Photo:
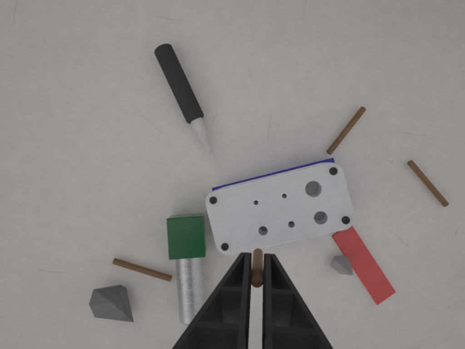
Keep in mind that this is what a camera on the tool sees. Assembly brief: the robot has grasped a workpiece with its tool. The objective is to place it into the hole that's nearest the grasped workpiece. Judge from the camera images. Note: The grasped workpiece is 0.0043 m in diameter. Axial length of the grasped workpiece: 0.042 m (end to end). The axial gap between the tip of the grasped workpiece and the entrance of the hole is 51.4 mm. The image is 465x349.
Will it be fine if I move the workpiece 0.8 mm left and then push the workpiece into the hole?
No. Tilt the workpiece's rear end 4° left, pivoting on its tip. Then make that move, and guide it straight in.
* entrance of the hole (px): (263, 230)
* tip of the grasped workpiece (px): (258, 252)
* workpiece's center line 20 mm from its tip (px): (257, 264)
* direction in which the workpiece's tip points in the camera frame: [0.08, 0.00, 1.00]
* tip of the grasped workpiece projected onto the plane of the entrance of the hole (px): (264, 230)
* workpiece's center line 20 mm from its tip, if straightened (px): (254, 265)
